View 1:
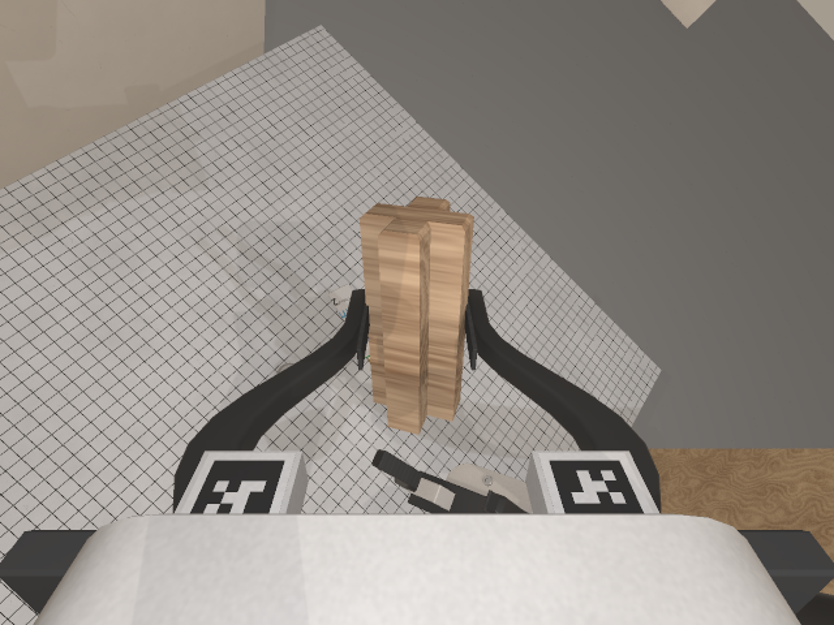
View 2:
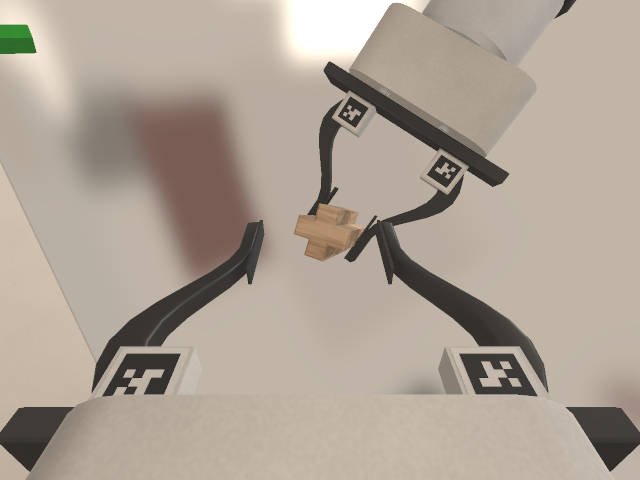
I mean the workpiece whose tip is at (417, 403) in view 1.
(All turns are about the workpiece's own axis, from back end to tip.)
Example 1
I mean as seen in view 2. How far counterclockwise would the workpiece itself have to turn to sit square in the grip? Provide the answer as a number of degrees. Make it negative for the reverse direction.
-18
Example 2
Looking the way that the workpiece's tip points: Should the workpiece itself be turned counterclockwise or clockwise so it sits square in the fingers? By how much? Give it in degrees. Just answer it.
18° counterclockwise
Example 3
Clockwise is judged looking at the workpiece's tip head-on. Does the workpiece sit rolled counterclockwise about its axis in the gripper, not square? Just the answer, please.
Yes
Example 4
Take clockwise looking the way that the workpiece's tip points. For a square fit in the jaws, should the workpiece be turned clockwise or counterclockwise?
Counterclockwise
